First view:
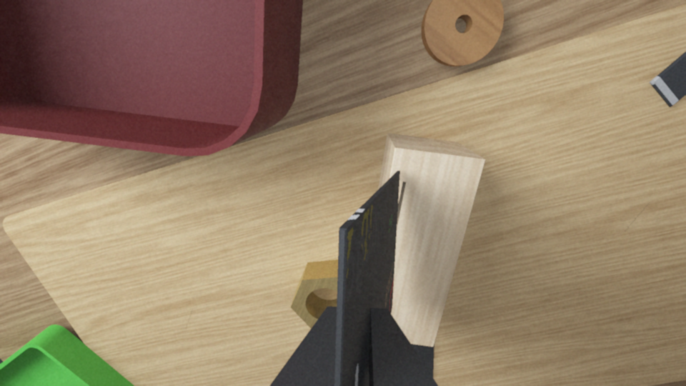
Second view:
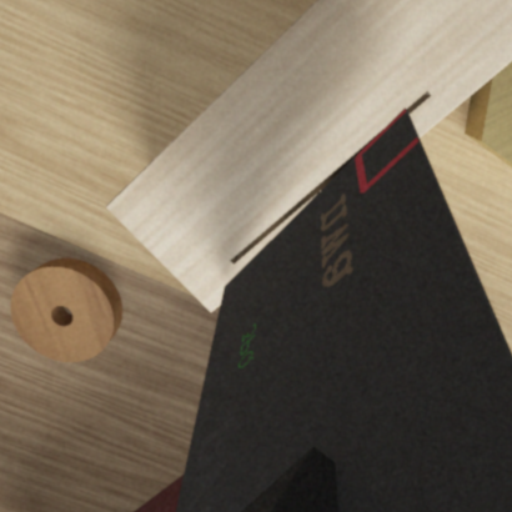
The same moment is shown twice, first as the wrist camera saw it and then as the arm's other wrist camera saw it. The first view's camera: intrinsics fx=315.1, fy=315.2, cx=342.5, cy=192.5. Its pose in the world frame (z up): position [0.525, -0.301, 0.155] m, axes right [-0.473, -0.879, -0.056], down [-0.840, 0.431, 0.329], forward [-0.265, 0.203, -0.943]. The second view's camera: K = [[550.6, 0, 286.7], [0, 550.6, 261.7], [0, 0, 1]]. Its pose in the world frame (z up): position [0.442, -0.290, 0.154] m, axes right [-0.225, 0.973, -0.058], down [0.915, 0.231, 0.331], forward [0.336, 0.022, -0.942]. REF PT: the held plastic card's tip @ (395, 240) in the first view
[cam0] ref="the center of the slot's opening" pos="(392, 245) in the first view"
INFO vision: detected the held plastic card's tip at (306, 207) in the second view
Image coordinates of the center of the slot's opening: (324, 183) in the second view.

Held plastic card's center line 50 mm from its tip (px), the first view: (377, 303)
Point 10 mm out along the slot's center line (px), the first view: (394, 257)
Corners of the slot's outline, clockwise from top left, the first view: (402, 184), (405, 184), (383, 298), (380, 297)
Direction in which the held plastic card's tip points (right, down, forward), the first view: [0.24, -0.14, 0.96]
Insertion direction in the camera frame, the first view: [0.06, -0.33, 0.94]
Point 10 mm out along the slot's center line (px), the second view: (324, 193)
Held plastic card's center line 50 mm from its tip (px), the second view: (303, 397)
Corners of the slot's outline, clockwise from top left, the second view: (232, 257), (423, 94), (427, 99), (236, 262)
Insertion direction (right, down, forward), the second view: [0.06, -0.33, 0.94]
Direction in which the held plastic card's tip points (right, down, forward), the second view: [0.04, -0.57, 0.82]
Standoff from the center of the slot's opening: 6.2 mm
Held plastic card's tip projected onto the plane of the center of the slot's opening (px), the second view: (307, 200)
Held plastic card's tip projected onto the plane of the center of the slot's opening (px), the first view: (393, 233)
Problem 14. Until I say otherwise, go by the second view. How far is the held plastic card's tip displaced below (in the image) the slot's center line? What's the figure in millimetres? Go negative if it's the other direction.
3.7
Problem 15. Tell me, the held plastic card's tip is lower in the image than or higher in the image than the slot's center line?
Lower
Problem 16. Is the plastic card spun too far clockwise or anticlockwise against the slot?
anticlockwise
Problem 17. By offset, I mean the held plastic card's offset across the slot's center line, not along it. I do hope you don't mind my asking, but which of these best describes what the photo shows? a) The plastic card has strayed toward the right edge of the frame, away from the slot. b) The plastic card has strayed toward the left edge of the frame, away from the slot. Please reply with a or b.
b
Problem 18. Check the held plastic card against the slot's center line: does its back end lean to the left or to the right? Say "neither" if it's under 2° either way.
neither
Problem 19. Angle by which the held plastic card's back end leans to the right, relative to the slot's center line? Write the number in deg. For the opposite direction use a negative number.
1
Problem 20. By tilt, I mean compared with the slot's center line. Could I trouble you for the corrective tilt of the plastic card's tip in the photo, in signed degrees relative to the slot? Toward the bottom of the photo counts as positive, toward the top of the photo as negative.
+15°
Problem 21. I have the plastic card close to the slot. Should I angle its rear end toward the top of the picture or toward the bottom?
Top
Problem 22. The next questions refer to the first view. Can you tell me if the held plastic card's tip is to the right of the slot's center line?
Yes
